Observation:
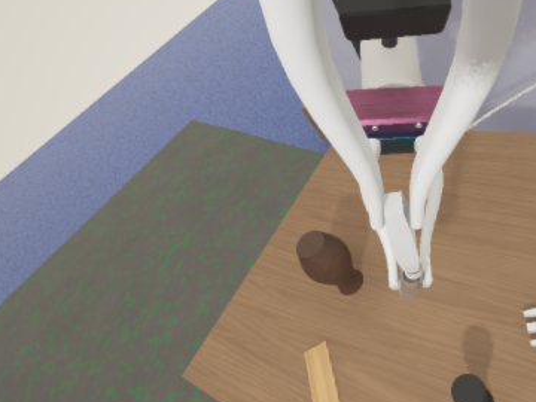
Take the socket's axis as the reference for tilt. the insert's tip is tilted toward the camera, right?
no
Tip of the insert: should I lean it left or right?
Left.
